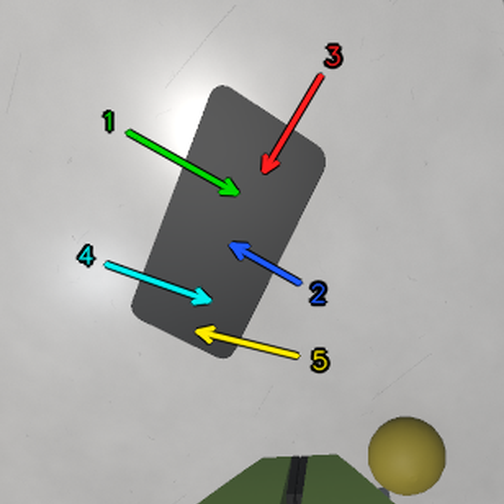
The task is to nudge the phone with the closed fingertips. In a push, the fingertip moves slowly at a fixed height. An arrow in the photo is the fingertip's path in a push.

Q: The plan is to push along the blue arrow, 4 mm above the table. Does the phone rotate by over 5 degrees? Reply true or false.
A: false
